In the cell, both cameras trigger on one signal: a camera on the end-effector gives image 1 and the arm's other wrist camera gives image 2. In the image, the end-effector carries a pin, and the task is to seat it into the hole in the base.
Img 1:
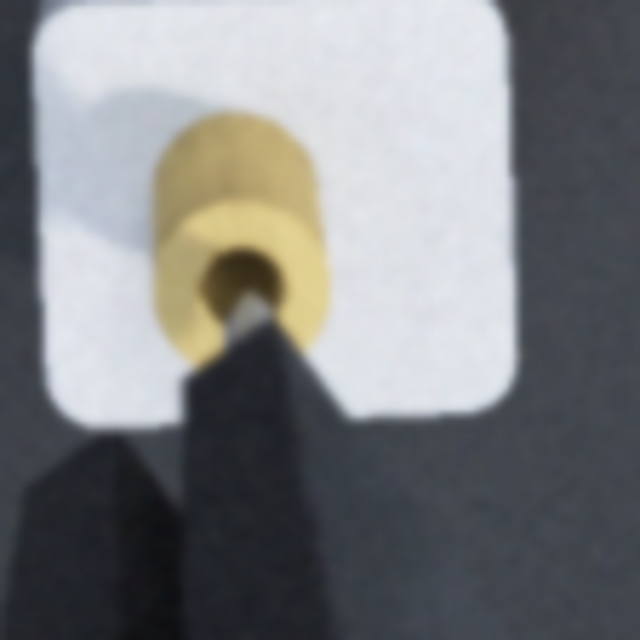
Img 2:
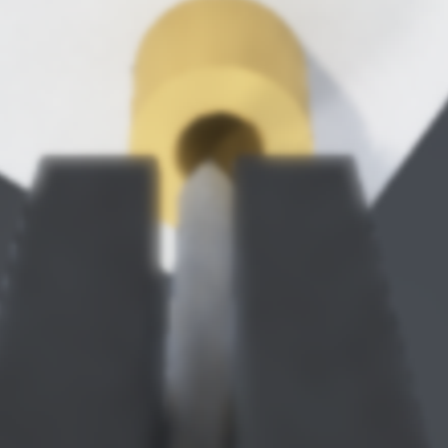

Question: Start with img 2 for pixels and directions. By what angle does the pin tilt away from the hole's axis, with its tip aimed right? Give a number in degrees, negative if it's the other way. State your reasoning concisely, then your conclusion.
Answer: Tip at (209, 165)
30 mm back along its center line: (202, 395)
If it were straight, that would be at (209, 385)
The difference has a component of 7.2 px left
At about 19.87 px/mm, that's 7.2 / 19.87 = 0.4 mm
Its rear end leans asin(0.4 / 30) = 1° that way, so its tip points right
Final answer: 1
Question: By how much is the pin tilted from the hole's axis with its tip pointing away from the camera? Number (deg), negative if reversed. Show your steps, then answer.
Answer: If it were straight, the pin would be seen about 22° from end-on
It's seen about 23° from end-on
Its rear end leans 23 - 22 = 1° farther from the camera, so its tip points closer to the camera
Final answer: -1
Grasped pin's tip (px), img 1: (250, 294)
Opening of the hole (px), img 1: (241, 290)
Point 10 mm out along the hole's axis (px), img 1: (246, 373)
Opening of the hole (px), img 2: (220, 155)
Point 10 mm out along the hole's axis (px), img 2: (221, 219)
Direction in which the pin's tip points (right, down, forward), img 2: [-0.02, -0.48, 0.88]
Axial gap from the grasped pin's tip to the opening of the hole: 1.4 mm
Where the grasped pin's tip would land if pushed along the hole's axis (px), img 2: (209, 156)
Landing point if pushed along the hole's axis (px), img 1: (249, 283)
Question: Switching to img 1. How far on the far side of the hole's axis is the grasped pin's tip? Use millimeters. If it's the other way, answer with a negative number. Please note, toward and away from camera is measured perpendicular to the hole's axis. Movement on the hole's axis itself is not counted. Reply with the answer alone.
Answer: -0.4
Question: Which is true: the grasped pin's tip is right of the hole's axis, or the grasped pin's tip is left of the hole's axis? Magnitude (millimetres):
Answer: 0.5 mm right
